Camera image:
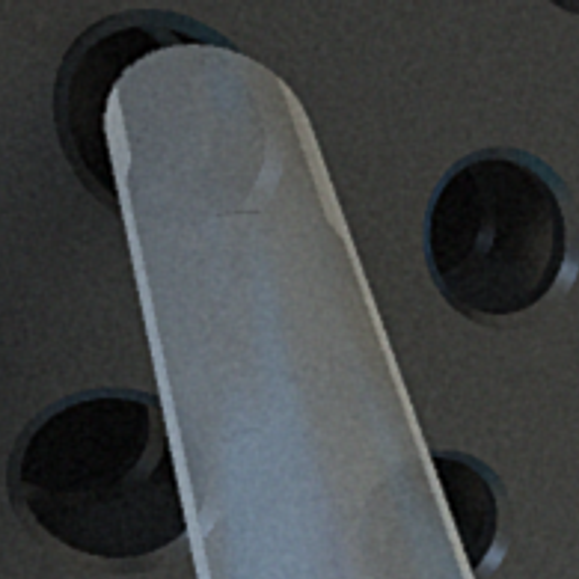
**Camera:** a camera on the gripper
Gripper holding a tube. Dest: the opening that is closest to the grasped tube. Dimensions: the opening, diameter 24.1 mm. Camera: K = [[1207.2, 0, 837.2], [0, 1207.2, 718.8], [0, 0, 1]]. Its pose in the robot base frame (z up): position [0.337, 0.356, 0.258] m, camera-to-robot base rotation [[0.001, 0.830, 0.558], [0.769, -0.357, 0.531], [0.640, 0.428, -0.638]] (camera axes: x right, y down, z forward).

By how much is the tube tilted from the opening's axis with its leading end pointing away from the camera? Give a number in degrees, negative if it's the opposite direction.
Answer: 2
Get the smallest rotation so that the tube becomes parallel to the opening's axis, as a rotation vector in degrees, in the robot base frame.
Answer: [-13, -22, 0]
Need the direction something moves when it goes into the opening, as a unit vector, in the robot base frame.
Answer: [0.00, 0.00, -1.00]
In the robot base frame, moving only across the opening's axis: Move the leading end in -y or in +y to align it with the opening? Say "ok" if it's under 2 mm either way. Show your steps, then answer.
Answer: Move down in the image ≈ 1.0 mm, along [0.89, -0.46, 0.00]
Move away from the camera ≈ -0.6 mm, along [0.46, 0.89, 0.00]
y: 1.0 × -0.46 + -0.6 × 0.89 = -1.0 mm
So: ok
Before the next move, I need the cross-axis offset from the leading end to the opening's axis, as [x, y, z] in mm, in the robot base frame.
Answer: [0.6, -1.0, 0.0]
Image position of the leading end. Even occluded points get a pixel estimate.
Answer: [212, 136]
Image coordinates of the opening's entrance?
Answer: [175, 130]
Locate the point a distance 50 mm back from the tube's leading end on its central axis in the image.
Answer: [284, 389]
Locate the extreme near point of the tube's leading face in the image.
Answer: [119, 98]
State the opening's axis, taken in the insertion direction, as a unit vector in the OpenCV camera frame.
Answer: [-0.64, -0.43, 0.64]
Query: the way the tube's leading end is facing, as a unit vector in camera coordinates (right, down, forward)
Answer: [-0.41, -0.77, 0.49]
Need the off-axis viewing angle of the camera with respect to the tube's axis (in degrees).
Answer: 29 degrees
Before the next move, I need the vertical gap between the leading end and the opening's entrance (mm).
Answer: 13.4 mm
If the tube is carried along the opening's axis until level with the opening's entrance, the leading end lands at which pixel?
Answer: [181, 124]
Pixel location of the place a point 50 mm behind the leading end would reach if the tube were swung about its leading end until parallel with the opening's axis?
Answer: [366, 196]
